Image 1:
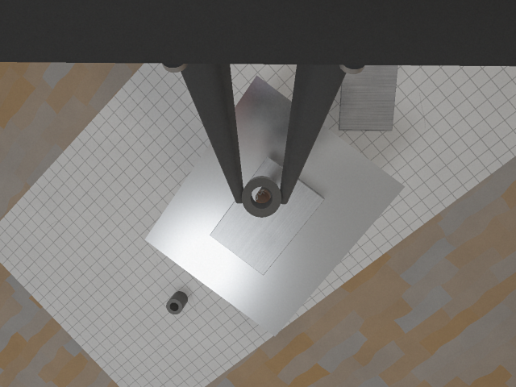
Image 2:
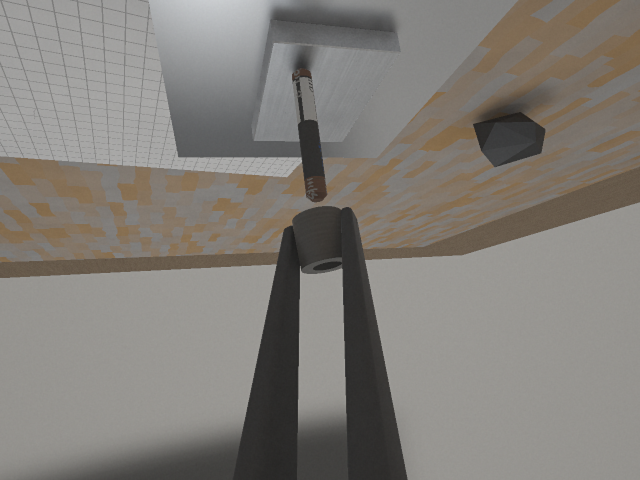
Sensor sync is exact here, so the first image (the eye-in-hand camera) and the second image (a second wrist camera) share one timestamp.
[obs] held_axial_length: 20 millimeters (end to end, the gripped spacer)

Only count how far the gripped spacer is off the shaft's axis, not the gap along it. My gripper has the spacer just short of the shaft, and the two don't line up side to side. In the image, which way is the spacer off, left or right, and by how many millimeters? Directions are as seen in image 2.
Left, 0.9 mm

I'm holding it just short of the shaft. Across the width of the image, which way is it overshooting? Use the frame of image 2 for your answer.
To the left.

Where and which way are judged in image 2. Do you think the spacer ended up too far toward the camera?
Yes

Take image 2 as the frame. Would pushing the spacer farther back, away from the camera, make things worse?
No

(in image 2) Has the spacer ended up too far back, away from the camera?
No

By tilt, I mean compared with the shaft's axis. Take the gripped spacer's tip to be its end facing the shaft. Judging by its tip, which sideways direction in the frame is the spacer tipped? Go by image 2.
Left

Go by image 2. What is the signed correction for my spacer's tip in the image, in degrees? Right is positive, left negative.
4.5°

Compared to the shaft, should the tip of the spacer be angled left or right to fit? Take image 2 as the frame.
Right.

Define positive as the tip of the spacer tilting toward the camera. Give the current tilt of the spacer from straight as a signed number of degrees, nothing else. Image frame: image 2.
-5.4

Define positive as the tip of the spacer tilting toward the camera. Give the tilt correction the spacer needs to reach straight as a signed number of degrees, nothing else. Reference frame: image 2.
5.4
